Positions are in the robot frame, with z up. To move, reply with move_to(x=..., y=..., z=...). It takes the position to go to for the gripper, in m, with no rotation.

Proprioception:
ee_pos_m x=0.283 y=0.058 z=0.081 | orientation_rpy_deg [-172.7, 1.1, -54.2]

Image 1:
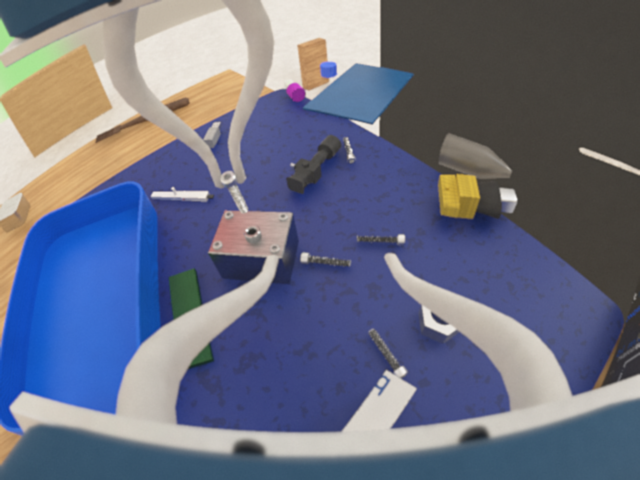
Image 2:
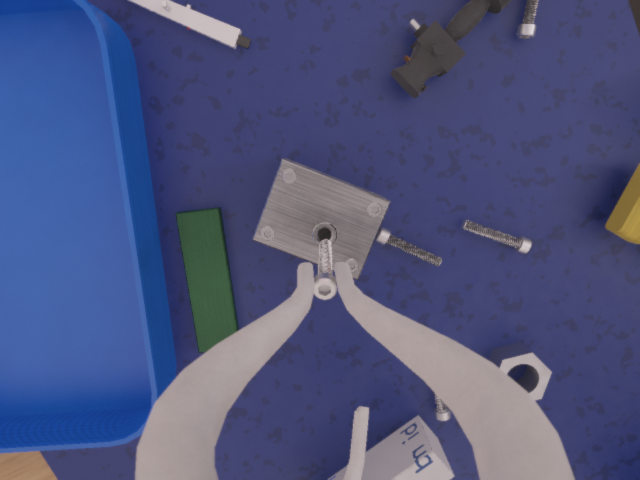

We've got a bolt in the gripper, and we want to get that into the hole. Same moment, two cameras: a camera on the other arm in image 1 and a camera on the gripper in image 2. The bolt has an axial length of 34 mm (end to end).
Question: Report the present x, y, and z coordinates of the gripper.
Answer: x=0.283 y=0.058 z=0.081

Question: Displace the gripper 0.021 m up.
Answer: move_to(x=0.283, y=0.058, z=0.102)

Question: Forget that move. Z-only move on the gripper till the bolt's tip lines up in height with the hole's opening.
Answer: move_to(x=0.283, y=0.058, z=0.061)
